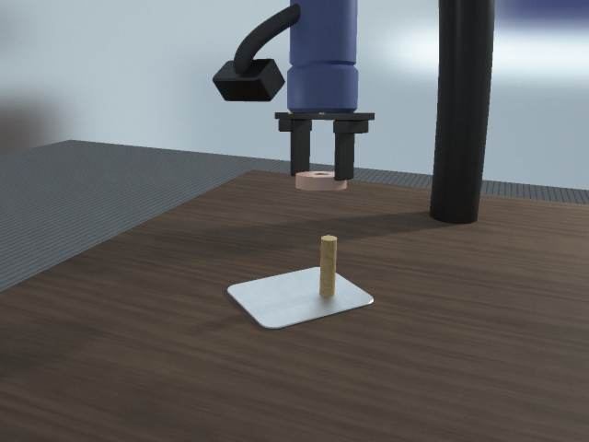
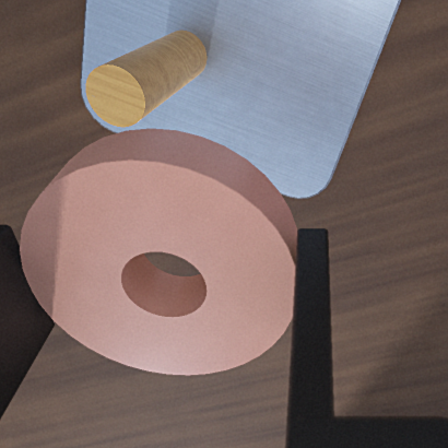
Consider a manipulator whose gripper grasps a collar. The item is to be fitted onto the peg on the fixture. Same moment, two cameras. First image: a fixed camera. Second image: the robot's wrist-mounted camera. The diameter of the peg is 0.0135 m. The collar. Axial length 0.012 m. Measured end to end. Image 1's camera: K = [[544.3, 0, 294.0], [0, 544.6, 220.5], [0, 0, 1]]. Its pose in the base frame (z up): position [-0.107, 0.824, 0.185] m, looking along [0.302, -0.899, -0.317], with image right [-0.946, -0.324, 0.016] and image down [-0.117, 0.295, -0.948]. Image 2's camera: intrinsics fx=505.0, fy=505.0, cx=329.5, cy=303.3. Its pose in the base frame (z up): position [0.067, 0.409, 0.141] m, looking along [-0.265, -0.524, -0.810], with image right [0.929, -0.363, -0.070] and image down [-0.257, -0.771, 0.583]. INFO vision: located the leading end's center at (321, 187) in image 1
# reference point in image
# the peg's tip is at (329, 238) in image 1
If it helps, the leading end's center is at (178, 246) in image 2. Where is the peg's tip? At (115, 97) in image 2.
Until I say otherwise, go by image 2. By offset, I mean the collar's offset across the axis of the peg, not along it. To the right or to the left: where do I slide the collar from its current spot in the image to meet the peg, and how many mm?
To the left, 23 mm

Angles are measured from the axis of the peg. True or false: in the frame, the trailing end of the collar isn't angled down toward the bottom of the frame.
False

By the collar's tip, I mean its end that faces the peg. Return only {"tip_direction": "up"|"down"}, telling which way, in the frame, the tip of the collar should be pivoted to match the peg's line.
{"tip_direction": "down"}

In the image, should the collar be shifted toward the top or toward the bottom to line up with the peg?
Toward the top

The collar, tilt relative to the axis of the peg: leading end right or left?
left
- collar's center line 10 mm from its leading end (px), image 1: (321, 176)
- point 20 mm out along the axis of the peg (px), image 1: (330, 215)
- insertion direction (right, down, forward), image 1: [-0.02, 0.95, 0.32]
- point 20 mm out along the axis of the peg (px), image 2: (72, 122)
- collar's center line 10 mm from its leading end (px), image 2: (166, 279)
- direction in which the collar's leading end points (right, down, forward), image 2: [-0.02, -0.65, 0.76]
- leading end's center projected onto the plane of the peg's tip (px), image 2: (226, 172)
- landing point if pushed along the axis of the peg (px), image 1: (319, 227)

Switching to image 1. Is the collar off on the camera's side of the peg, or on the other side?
the other side
